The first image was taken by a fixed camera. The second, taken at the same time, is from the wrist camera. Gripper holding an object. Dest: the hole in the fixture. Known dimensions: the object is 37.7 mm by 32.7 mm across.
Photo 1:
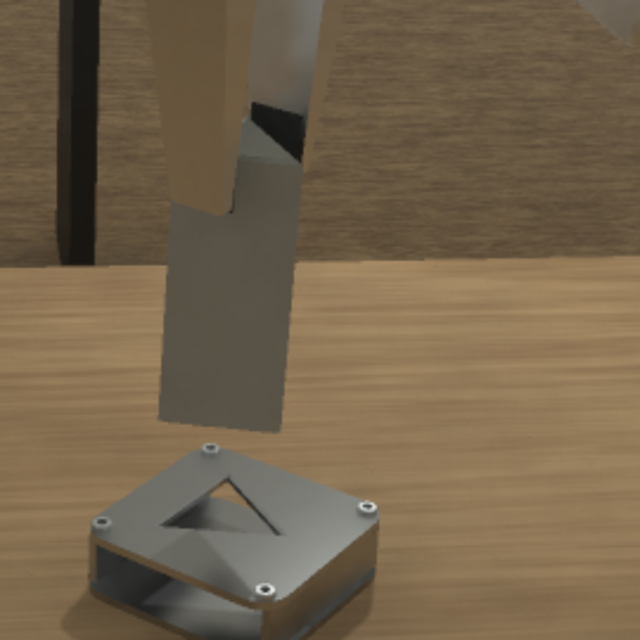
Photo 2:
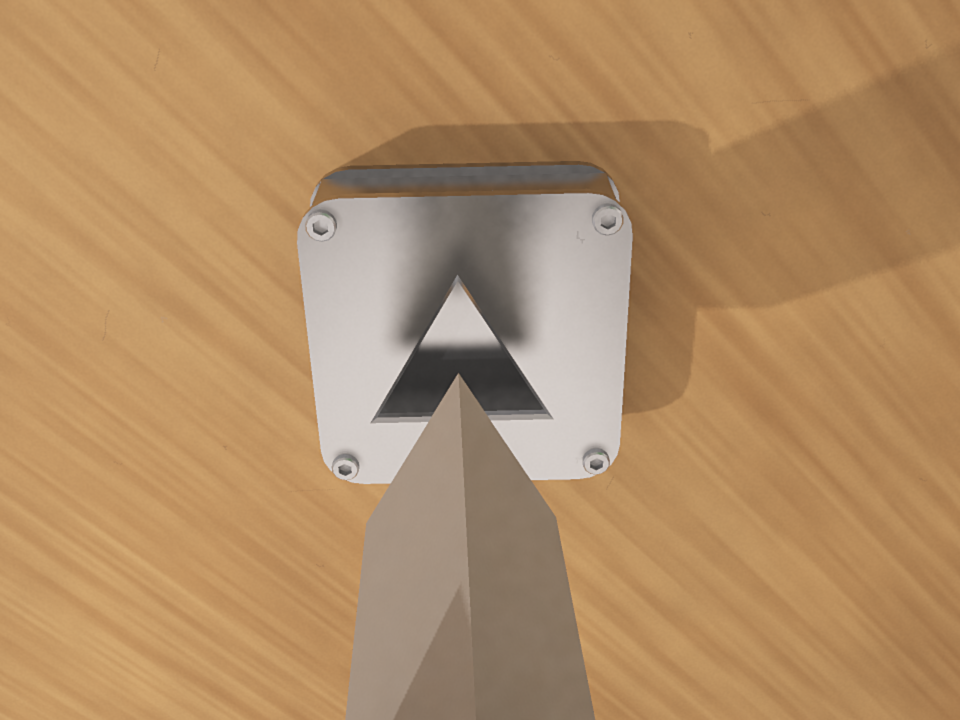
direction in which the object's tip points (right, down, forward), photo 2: [-0.04, -0.44, 0.90]
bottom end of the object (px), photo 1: [222, 411]
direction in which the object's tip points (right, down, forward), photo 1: [-0.06, 0.93, 0.37]
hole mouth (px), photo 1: [222, 510]
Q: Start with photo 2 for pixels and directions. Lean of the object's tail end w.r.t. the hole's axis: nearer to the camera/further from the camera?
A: nearer
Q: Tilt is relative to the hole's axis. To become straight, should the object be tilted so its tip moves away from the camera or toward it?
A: It should be tilted so its tip moves toward the camera.
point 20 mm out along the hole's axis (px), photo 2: [460, 422]
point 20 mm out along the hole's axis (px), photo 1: [225, 454]
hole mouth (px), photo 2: [460, 375]
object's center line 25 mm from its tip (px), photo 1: [227, 340]
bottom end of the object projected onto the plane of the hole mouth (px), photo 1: [217, 508]
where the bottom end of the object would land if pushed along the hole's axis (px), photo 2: [460, 381]
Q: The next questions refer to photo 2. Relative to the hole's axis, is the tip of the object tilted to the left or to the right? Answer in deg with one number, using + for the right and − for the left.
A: -2
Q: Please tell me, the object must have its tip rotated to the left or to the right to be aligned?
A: To the right.
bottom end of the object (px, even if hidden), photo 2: [460, 470]
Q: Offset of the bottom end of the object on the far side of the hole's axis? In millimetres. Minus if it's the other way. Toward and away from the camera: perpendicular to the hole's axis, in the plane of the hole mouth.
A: 1.8
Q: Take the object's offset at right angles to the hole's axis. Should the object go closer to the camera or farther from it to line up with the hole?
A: Closer
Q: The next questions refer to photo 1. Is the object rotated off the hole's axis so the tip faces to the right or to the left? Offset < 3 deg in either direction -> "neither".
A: neither
